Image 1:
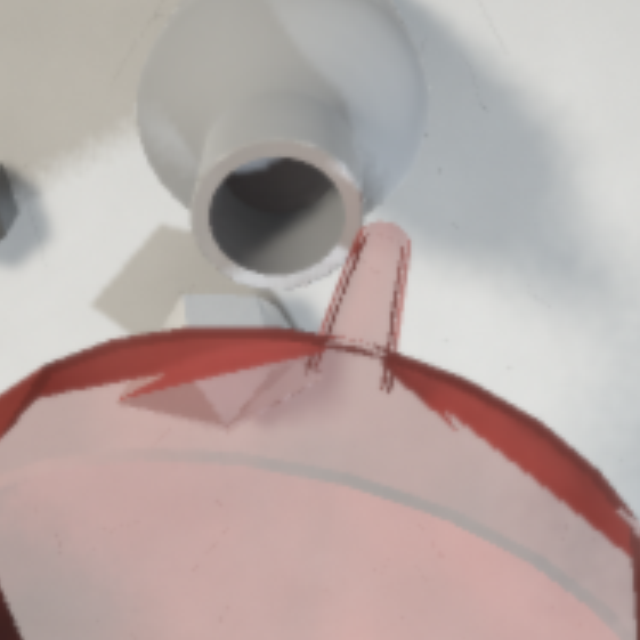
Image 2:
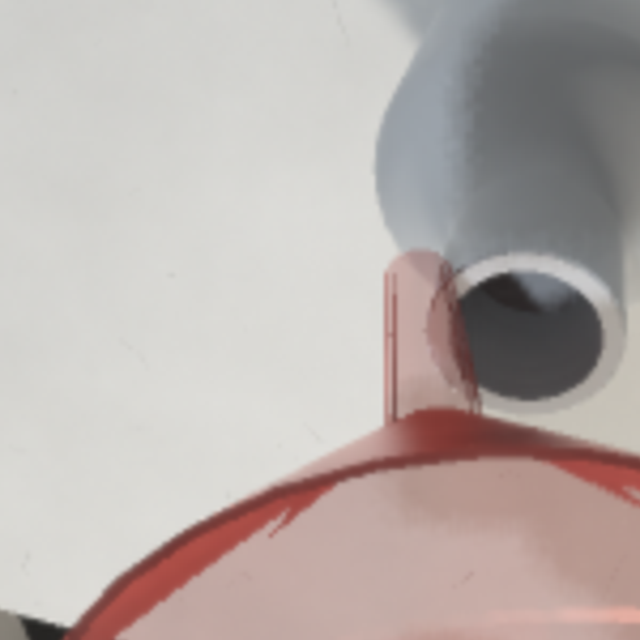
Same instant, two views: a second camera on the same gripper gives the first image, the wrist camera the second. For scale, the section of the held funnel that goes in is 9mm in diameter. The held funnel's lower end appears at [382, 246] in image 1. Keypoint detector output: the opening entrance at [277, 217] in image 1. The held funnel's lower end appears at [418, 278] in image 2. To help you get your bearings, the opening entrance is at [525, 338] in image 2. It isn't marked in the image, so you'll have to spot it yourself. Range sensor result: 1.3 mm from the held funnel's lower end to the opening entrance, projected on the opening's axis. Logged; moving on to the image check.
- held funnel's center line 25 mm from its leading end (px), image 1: [354, 356]
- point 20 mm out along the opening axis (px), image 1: [273, 295]
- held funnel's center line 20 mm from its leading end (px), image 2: [430, 390]
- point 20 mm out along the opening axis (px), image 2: [511, 448]
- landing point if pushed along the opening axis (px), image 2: [420, 272]
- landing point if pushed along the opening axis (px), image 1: [381, 241]
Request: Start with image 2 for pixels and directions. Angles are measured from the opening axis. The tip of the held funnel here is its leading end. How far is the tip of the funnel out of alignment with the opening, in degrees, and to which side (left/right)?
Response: 11.0 degrees, left
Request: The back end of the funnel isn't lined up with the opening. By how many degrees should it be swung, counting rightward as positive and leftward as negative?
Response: -11.0°
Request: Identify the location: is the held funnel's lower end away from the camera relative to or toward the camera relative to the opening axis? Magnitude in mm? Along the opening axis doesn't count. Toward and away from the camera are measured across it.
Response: 6 mm toward
